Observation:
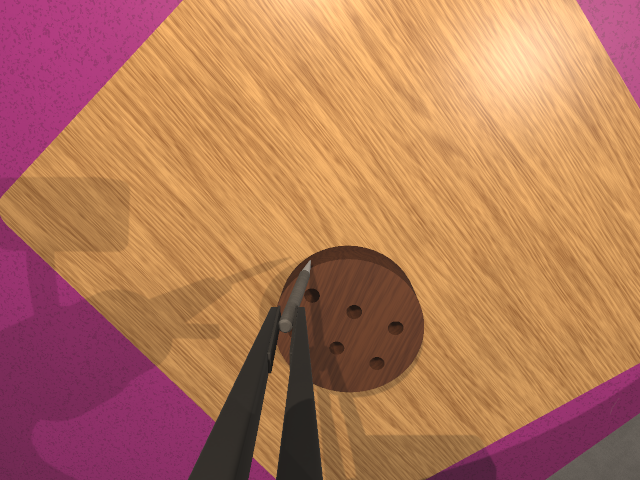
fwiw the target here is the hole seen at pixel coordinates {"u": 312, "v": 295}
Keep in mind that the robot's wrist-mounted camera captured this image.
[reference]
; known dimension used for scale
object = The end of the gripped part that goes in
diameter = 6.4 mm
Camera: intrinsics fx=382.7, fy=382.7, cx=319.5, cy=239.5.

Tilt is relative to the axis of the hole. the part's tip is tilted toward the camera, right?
no
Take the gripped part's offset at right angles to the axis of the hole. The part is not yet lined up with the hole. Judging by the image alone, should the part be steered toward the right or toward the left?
Toward the right
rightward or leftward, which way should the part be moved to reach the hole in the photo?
rightward
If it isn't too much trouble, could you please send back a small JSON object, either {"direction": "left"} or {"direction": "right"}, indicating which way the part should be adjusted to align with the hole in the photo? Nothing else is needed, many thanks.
{"direction": "right"}
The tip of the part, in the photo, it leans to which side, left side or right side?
right
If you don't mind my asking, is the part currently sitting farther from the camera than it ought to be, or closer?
closer
